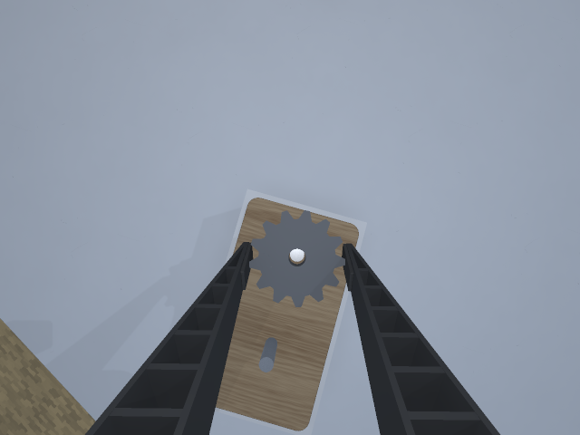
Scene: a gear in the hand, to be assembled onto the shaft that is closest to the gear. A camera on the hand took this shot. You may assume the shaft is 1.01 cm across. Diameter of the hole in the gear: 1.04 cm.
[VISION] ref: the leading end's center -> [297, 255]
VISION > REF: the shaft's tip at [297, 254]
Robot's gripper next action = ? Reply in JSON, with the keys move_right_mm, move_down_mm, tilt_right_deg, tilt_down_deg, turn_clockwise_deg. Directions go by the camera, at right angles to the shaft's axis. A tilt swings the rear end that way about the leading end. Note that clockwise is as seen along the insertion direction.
{"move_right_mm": 0.0, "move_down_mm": 0.0, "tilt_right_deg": 0, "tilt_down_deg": 0, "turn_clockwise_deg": 0}
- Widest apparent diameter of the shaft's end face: 14 px
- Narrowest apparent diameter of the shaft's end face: 14 px
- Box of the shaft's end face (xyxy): [290, 247, 304, 261]
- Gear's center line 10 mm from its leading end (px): [297, 257]
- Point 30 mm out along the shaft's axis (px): [297, 257]
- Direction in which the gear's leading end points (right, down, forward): [0.00, 0.08, 1.00]
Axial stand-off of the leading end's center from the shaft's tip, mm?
Can't tell exactly when looking along the axis: roughly 8 to 30 mm. A look from the side would settle it.
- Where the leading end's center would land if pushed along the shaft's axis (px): [297, 254]
